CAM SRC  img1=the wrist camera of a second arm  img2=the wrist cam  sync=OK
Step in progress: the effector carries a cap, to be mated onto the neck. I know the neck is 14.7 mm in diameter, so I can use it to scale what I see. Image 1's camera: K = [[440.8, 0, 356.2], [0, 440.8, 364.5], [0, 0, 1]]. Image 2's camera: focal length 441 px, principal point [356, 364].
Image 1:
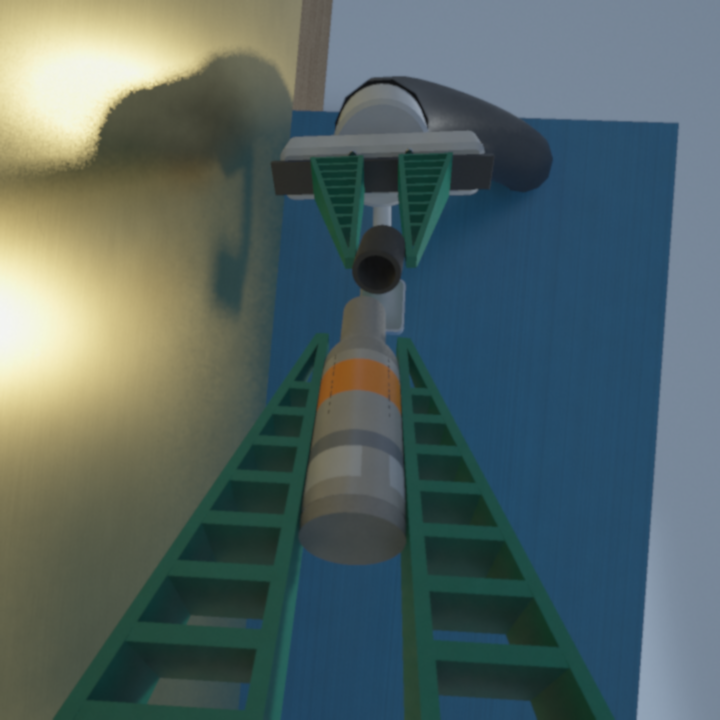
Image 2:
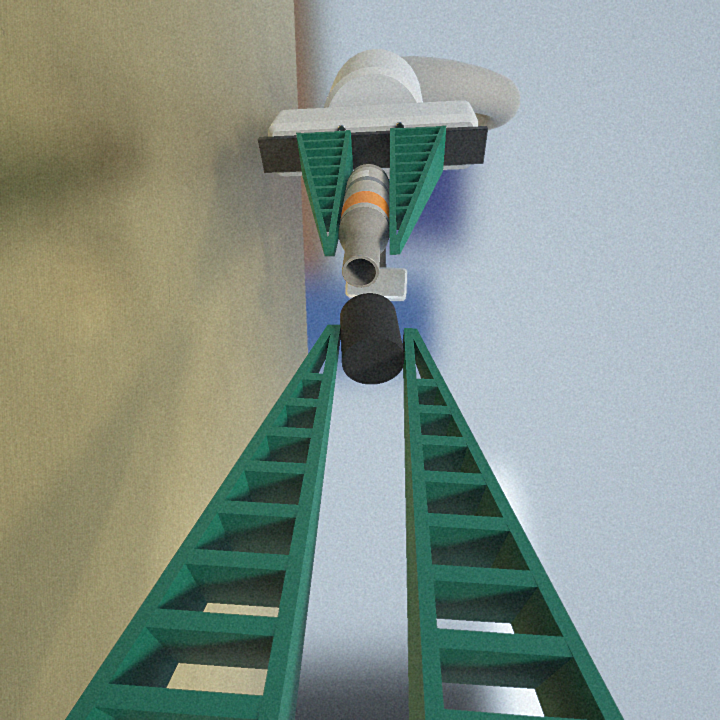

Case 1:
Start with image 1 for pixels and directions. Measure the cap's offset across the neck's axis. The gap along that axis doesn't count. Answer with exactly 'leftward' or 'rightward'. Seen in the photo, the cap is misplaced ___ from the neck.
rightward
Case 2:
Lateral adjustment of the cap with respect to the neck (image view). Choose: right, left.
Left
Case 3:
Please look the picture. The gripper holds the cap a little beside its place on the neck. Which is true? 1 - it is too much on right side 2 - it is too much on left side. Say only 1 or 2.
1
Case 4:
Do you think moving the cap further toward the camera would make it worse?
Yes
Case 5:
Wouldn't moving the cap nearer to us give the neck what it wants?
No
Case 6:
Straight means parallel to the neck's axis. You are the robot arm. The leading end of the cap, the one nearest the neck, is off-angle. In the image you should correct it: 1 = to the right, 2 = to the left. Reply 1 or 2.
1
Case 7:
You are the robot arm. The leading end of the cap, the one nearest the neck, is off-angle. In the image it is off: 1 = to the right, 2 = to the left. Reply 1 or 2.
2
